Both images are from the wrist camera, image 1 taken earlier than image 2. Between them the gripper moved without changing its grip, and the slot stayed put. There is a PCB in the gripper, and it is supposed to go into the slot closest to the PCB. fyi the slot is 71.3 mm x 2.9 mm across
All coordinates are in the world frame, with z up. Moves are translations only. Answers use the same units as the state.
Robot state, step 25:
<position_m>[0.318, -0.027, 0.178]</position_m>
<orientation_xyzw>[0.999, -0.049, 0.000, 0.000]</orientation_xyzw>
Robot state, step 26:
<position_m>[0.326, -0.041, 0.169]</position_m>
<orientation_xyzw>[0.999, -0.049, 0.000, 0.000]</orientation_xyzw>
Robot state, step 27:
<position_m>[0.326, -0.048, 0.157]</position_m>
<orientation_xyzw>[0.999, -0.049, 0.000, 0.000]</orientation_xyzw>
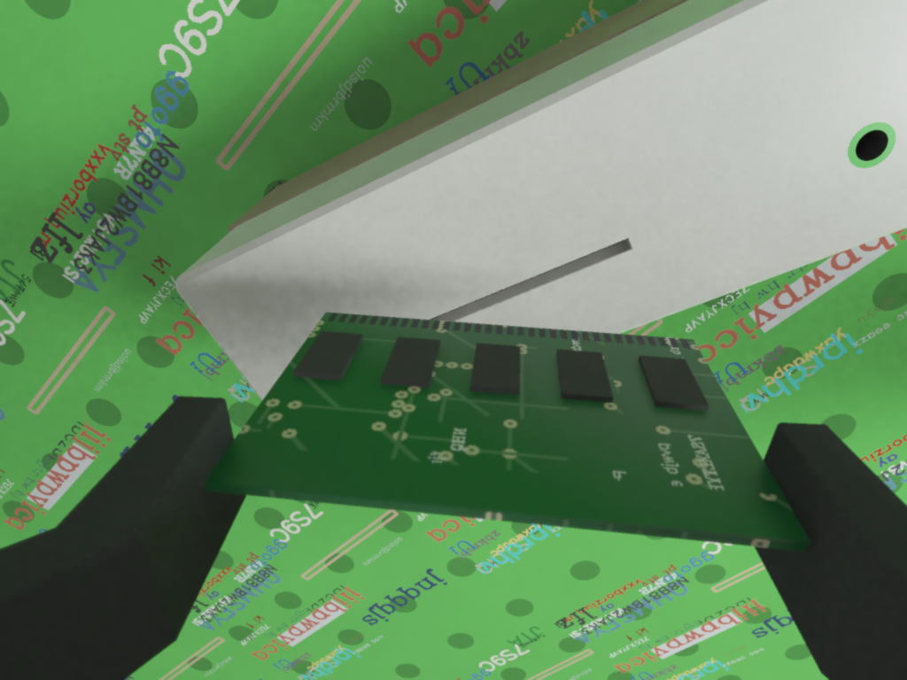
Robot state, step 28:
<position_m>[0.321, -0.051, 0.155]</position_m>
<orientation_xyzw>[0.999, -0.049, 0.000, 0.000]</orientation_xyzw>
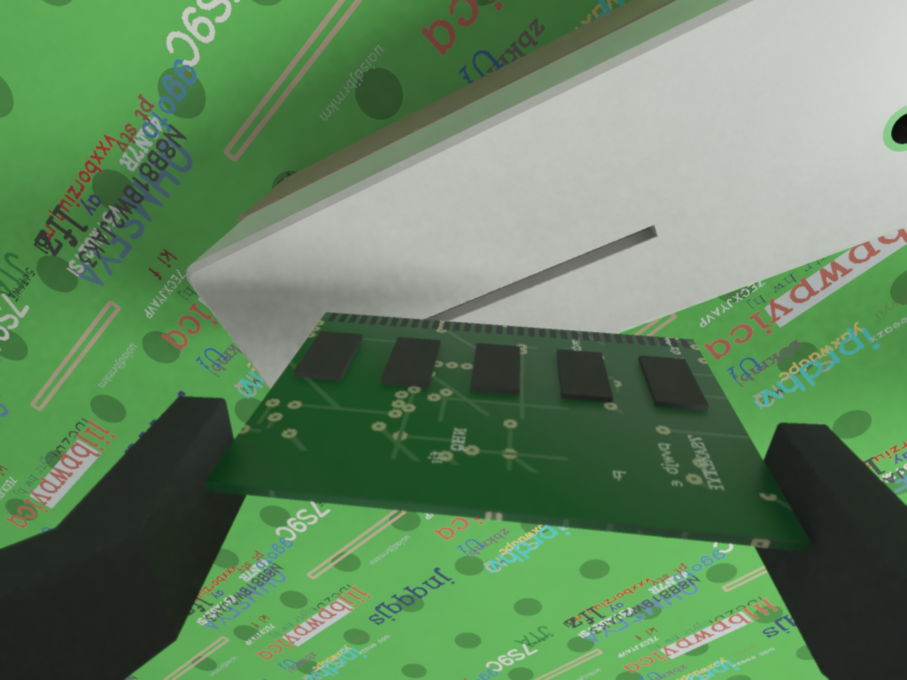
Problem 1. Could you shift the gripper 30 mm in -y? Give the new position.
[0.321, -0.081, 0.155]
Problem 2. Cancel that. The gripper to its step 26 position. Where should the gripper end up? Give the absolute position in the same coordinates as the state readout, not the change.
[0.326, -0.041, 0.169]
